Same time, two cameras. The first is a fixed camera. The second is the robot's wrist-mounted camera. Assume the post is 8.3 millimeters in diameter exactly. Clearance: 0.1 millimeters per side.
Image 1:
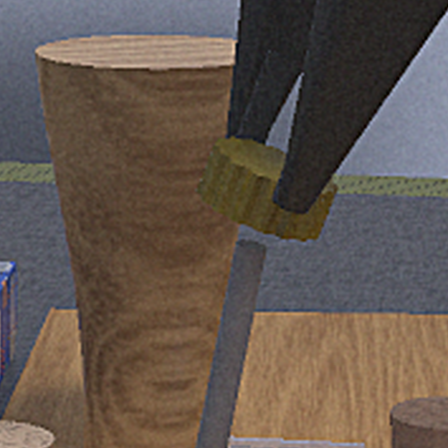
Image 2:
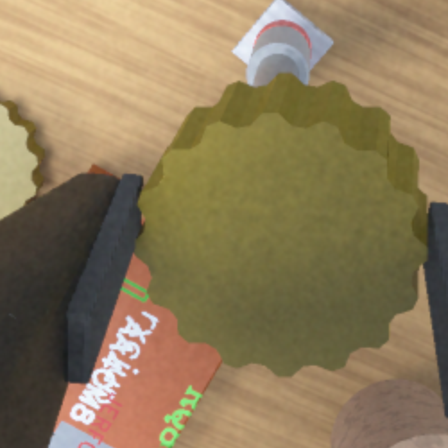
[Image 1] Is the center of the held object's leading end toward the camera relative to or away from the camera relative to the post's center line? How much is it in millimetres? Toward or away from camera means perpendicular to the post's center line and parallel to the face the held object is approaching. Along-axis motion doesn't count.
Away, 4.7 mm
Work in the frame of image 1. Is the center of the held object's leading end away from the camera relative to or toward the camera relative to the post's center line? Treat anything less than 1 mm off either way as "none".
Away
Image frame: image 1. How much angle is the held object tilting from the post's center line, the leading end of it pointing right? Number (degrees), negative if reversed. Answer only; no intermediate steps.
-10
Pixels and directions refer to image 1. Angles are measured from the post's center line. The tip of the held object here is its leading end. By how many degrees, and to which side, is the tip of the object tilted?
10° to the left
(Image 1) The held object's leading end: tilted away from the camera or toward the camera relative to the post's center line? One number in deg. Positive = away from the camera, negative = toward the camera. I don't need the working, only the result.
+1
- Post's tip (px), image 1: x=251, y=244
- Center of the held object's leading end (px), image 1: x=258, y=212
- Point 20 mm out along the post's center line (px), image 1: x=266, y=170
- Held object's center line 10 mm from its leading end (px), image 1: x=271, y=177
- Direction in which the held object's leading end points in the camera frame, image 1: [-0.35, 0.92, 0.15]
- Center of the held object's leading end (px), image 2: x=291, y=200
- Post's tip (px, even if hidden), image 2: x=260, y=167
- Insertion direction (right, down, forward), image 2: [0.03, -0.22, 0.98]
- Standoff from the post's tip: 7.5 mm
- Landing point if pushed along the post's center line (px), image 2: x=292, y=183
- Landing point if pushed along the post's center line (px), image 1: x=252, y=240
